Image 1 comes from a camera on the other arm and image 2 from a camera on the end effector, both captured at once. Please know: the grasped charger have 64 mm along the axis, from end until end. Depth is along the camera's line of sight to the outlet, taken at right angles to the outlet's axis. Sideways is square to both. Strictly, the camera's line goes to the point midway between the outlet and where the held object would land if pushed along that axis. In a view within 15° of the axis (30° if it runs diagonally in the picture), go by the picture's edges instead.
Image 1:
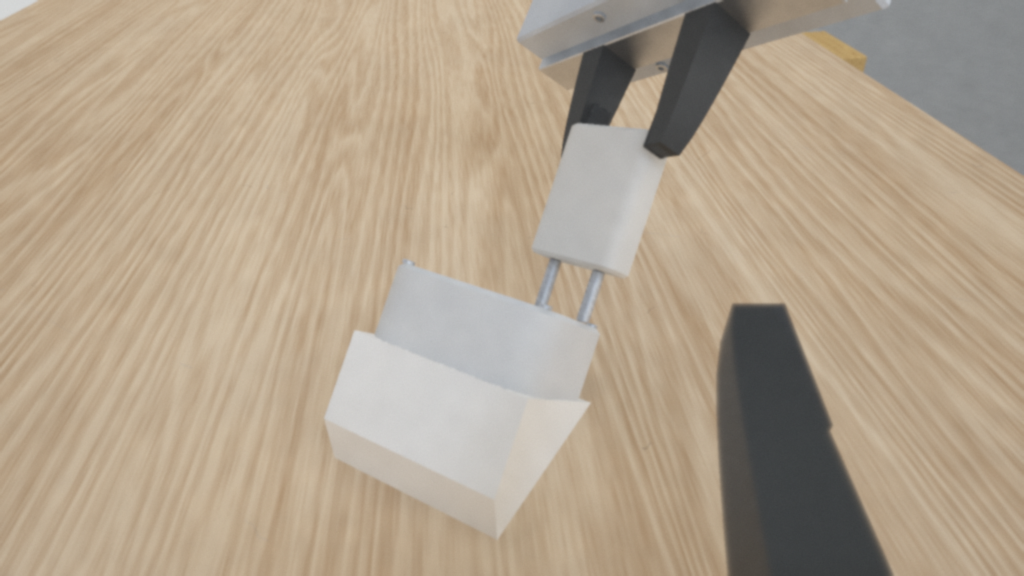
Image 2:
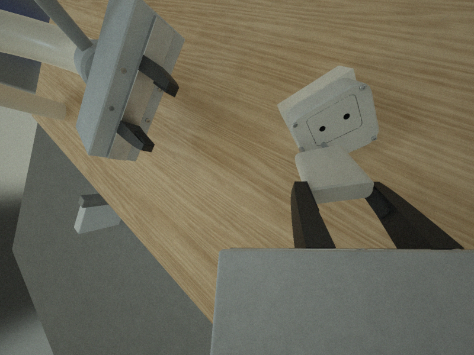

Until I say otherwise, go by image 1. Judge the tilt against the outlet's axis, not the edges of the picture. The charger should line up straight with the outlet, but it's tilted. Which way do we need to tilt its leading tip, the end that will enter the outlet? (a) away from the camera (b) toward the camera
b
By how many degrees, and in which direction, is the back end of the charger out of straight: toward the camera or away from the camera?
2°, toward the camera
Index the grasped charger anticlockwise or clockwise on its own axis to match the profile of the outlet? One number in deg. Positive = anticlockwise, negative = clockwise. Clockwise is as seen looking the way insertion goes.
17
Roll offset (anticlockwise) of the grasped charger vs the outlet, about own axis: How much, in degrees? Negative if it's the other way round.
-17
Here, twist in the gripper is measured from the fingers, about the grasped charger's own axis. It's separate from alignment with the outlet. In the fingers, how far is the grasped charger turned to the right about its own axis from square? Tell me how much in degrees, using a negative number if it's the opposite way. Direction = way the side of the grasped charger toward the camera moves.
17
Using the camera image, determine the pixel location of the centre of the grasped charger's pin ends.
(560, 314)
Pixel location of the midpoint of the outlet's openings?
(489, 292)
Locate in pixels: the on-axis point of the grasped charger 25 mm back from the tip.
(583, 244)
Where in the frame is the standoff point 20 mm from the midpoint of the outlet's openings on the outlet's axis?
(508, 235)
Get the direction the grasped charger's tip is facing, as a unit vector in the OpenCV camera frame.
[-0.32, 0.95, -0.01]
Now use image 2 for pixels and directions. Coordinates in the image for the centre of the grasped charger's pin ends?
(311, 146)
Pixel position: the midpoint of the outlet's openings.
(334, 122)
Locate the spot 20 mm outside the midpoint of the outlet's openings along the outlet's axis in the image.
(344, 132)
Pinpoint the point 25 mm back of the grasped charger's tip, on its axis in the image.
(320, 160)
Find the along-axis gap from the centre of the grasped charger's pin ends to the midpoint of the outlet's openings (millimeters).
0
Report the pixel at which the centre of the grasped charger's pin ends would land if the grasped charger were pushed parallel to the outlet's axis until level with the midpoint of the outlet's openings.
(311, 146)
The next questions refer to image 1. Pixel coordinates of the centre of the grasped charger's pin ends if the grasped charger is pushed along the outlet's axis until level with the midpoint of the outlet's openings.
(560, 316)
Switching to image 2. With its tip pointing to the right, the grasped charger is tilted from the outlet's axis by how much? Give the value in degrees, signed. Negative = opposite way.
0
